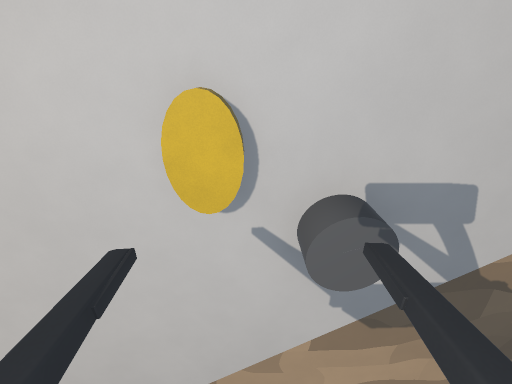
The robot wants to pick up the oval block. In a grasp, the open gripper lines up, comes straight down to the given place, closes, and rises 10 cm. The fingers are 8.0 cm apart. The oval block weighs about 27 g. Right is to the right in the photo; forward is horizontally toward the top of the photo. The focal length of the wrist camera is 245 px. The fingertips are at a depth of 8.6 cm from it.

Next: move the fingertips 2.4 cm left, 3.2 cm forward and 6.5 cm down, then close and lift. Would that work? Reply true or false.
true

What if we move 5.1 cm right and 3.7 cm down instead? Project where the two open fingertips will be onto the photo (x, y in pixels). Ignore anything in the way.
(272, 202) and (432, 199)

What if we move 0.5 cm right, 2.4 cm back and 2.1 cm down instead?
(177, 264) and (346, 260)

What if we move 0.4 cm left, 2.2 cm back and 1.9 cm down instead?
(154, 264) and (328, 260)

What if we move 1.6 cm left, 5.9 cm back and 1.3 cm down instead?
(138, 331) and (298, 326)
